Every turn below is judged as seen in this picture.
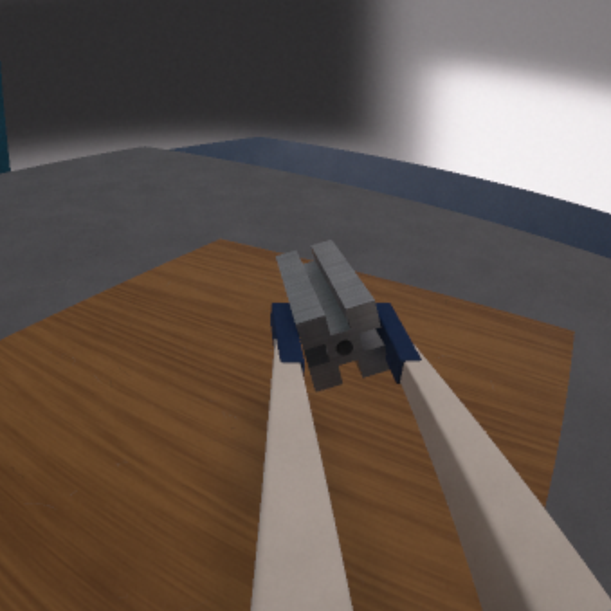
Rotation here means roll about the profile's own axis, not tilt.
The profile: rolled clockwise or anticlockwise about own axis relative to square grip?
anticlockwise
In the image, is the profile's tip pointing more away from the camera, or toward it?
away
